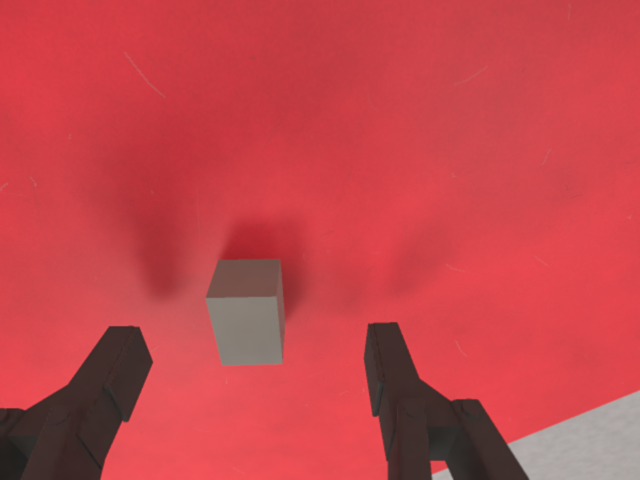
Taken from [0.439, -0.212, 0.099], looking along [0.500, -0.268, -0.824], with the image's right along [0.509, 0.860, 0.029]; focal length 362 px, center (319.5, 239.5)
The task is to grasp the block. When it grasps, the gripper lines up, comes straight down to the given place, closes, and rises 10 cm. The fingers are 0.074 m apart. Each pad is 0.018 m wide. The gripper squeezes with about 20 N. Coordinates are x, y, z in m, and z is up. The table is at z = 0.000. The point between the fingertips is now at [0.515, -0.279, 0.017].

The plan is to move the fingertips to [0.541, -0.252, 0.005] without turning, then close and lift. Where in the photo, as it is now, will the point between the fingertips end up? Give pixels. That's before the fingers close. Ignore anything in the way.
[358, 331]

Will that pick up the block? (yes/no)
no

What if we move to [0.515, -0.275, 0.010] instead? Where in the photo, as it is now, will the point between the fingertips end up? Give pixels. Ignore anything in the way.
[267, 324]
